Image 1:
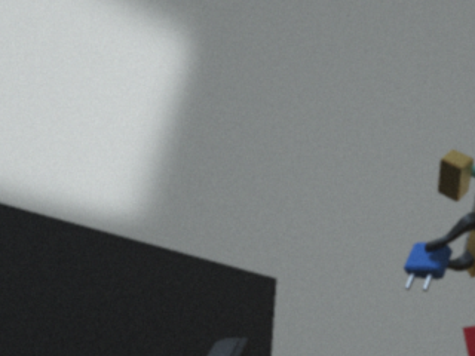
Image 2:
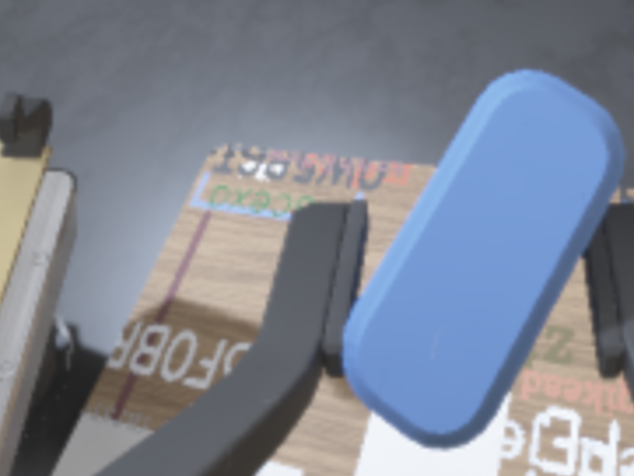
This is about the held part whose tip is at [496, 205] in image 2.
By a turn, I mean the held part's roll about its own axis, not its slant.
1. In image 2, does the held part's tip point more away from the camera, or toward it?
away

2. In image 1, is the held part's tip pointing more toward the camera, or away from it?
toward

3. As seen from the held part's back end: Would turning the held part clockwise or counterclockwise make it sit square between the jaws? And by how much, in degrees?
counterclockwise, 32°
